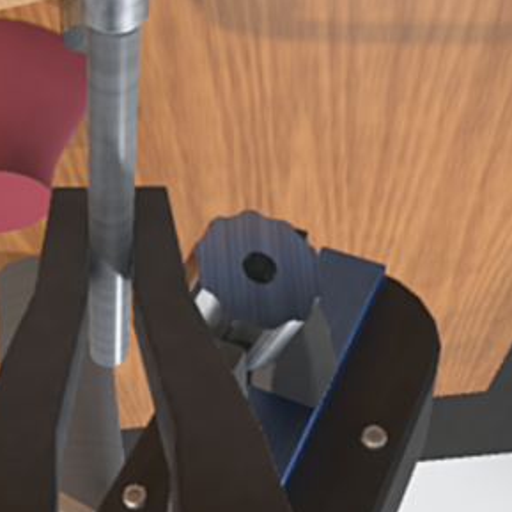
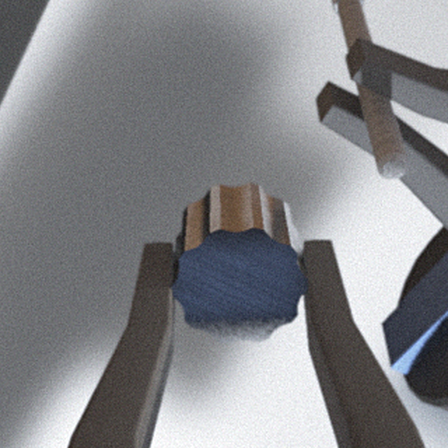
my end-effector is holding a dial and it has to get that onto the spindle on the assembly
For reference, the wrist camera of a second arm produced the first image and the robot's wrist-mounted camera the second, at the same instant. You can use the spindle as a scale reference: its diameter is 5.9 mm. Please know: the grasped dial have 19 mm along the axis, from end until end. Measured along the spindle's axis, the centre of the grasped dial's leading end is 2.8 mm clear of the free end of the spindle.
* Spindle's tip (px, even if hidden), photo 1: (109, 353)
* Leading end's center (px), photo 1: (259, 267)
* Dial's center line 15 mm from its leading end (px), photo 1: (231, 308)
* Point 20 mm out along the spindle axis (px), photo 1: (108, 417)
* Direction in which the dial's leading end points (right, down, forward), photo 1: [0.19, -0.53, -0.82]
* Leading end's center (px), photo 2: (237, 238)
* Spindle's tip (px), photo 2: (394, 169)
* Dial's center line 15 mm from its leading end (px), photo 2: (239, 277)
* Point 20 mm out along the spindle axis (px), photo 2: (413, 241)
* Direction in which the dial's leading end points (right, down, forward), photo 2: [-0.04, -0.47, 0.88]
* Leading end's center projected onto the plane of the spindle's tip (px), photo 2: (237, 228)
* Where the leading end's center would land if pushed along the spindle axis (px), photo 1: (261, 257)
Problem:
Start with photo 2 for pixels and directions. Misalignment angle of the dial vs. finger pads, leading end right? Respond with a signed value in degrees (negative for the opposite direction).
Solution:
0.0
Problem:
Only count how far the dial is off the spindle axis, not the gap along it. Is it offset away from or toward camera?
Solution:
Away
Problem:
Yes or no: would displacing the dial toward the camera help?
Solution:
Yes
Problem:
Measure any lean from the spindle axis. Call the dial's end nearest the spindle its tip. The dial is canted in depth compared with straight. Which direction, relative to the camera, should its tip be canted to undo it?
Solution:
Toward the camera
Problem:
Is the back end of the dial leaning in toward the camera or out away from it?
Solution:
toward
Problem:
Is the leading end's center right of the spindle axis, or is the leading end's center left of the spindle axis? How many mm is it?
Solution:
Left, 30.1 mm
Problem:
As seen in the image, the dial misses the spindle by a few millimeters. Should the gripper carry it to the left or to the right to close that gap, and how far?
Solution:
To the right, 30.1 mm
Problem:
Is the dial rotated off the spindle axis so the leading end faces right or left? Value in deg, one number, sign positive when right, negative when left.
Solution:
-2.4
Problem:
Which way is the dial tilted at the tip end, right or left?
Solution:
Left
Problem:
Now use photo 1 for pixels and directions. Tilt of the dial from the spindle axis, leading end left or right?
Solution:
Right
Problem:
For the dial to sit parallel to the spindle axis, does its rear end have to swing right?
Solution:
Yes
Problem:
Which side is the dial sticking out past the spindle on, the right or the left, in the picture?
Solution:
right
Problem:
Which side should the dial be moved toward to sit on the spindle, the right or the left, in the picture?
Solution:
left
